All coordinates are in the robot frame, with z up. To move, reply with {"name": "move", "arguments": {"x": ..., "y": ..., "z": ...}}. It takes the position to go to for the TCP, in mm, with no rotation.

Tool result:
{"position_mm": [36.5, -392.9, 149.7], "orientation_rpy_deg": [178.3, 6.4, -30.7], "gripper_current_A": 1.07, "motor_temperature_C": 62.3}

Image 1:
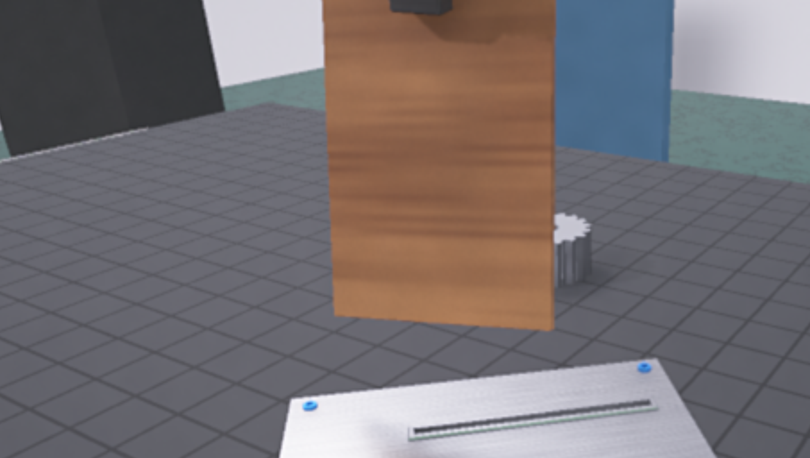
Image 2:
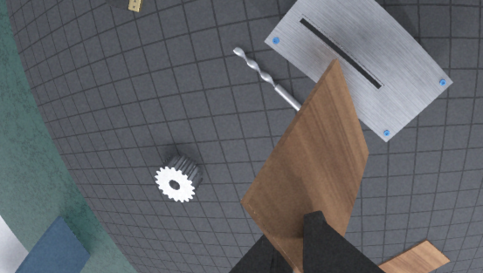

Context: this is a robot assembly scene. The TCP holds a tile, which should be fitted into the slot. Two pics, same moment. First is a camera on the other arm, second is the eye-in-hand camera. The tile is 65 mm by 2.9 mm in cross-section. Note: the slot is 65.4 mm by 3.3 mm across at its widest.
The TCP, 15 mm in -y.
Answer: {"name": "move", "arguments": {"x": 36.5, "y": -407.9, "z": 149.7}}

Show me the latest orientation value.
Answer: [178.3, 6.4, -30.7]
